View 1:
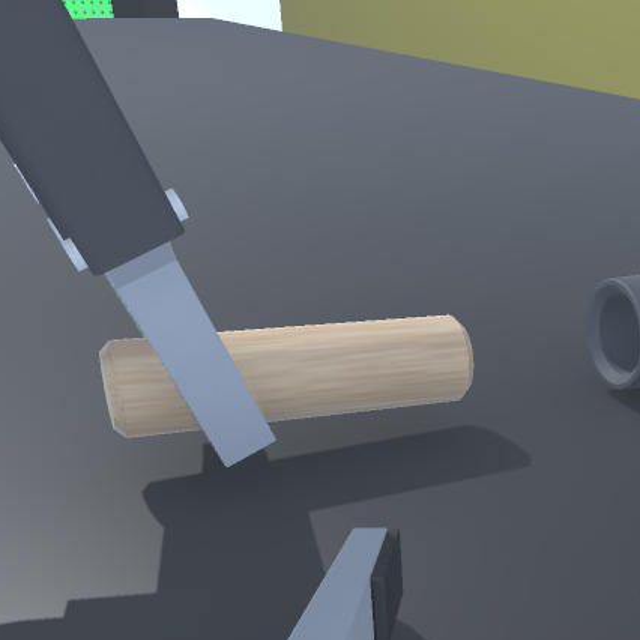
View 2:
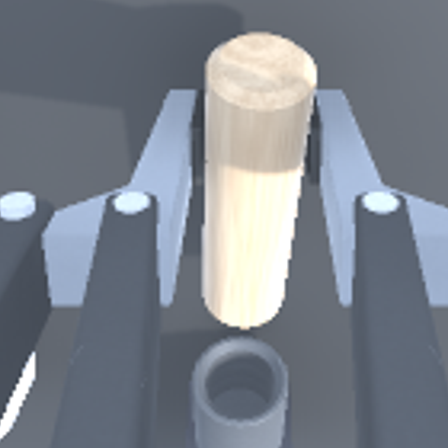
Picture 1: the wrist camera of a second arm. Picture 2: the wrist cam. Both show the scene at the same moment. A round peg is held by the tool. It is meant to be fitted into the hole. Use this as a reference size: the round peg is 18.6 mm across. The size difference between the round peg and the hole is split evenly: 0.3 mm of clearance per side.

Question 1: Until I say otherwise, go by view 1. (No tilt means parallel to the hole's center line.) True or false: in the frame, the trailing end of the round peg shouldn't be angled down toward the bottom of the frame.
False
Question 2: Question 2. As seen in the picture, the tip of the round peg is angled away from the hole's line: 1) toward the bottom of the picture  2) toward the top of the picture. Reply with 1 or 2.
1
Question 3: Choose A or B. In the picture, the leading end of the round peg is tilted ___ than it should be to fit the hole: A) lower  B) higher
A
